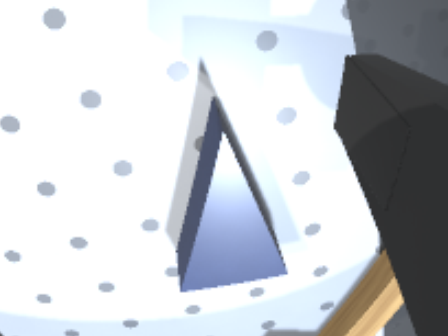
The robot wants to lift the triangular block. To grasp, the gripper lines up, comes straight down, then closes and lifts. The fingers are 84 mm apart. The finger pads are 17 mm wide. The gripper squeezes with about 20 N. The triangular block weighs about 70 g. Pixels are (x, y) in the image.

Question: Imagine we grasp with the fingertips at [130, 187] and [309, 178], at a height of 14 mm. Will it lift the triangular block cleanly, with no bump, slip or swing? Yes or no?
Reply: Yes
